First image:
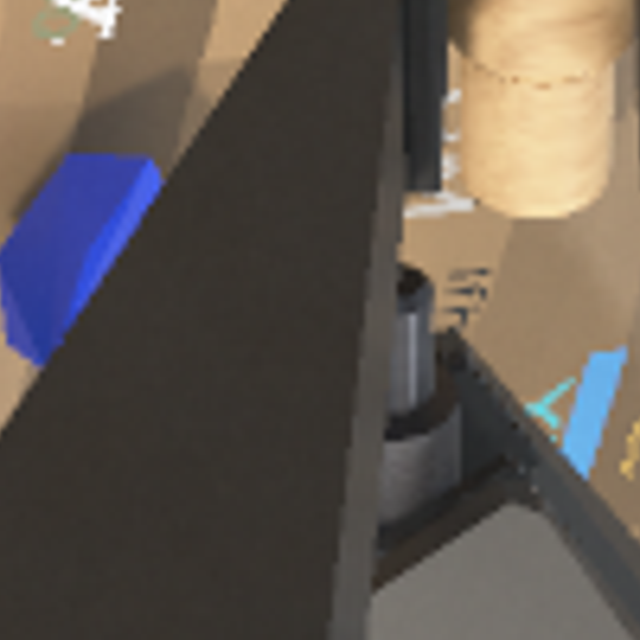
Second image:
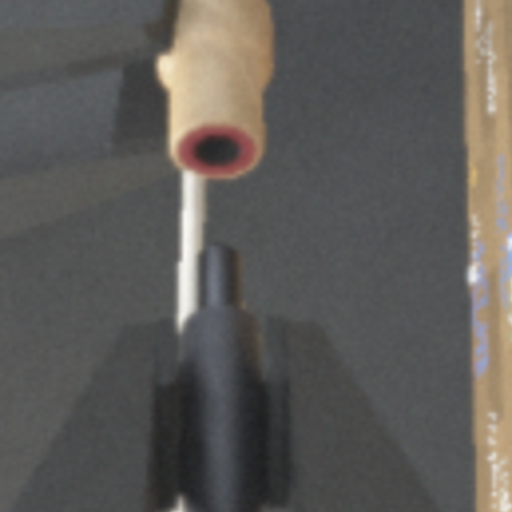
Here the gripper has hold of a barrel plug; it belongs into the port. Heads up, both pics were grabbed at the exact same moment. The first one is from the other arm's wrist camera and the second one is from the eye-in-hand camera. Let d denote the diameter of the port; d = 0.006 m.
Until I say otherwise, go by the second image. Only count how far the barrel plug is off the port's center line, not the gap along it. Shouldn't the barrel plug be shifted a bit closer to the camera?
Yes

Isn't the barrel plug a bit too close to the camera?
No

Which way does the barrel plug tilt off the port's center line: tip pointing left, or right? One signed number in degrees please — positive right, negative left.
0

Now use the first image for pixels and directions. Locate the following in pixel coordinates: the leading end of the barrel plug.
(396, 280)

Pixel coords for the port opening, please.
(533, 172)

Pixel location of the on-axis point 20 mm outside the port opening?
(524, 380)

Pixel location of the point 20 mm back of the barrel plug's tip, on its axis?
(395, 483)

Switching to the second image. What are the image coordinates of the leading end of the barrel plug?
(218, 254)

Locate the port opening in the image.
(217, 150)

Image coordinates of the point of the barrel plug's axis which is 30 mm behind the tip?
(223, 475)

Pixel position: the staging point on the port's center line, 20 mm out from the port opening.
(218, 287)

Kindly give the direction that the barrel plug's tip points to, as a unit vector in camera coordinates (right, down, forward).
[-0.04, -0.73, 0.68]

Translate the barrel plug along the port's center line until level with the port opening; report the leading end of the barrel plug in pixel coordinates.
(218, 206)

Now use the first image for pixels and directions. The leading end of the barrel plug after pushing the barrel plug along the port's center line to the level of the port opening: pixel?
(397, 200)

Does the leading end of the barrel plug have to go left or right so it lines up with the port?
Right
